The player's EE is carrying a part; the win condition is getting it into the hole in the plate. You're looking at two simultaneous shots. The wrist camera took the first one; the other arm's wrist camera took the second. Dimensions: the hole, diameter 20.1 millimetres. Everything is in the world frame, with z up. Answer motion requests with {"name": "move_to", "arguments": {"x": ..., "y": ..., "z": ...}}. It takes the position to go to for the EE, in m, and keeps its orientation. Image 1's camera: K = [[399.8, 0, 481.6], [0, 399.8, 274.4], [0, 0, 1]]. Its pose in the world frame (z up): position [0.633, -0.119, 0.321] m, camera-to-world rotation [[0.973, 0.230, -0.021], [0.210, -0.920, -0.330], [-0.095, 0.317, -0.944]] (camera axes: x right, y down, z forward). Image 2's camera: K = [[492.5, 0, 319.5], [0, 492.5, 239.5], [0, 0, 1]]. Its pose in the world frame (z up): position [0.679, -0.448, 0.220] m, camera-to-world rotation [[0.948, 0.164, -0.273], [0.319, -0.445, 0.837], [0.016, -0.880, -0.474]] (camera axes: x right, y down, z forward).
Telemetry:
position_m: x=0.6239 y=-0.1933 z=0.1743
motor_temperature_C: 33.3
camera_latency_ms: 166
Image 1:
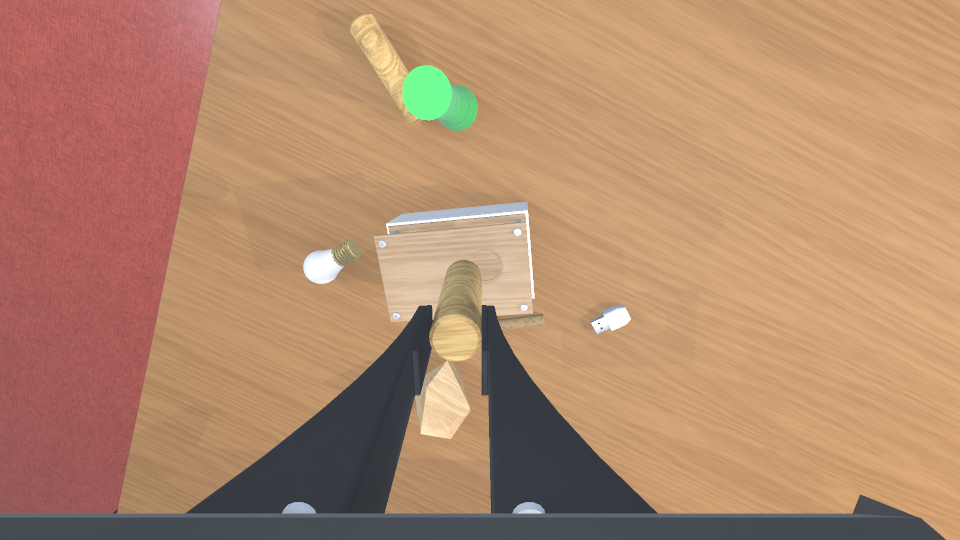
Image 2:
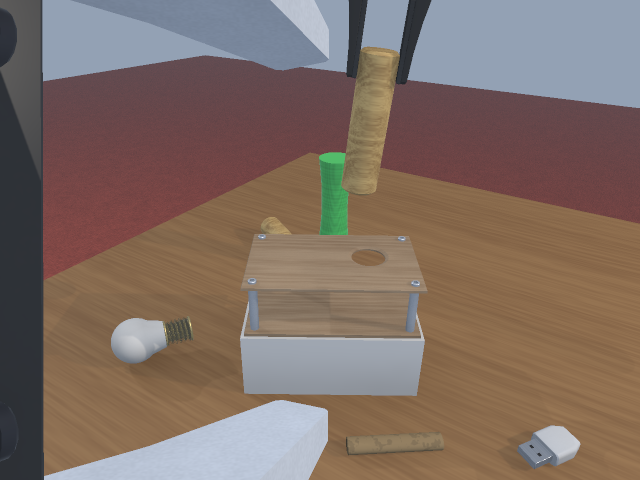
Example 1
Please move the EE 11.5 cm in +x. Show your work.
Now at x=0.6239 y=-0.1933 z=0.1743
Move by x=0.1150 y=0.0000 z=0.0000
x: 0.6239 + 0.1150 = 0.7389
y: -0.1933 + 0.0000 = -0.1933
z: 0.1743 + 0.0000 = 0.1743
=> {"name": "move_to", "arguments": {"x": 0.7389, "y": -0.1933, "z": 0.1743}}
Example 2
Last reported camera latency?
166 ms
